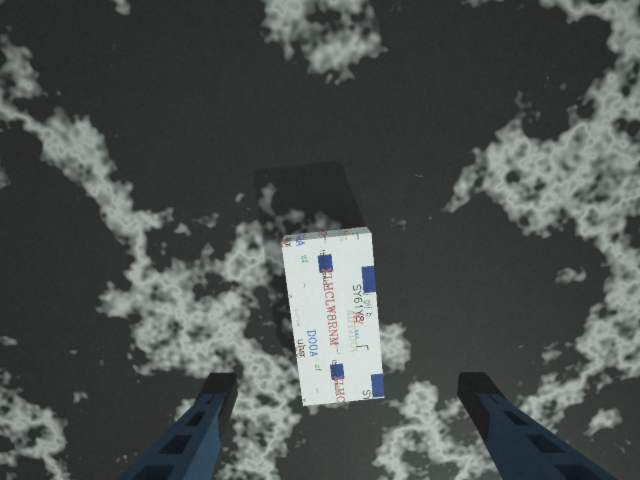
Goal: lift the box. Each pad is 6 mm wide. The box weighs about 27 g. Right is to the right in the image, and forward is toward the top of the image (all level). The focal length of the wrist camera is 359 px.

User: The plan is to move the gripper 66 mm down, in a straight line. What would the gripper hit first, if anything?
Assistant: Nothing

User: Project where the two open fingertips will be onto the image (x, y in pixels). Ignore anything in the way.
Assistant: (266, 305) and (407, 305)

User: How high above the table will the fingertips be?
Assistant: 46 mm

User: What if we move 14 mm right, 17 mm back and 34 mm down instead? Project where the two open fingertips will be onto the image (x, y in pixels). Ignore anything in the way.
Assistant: (289, 371) and (455, 371)
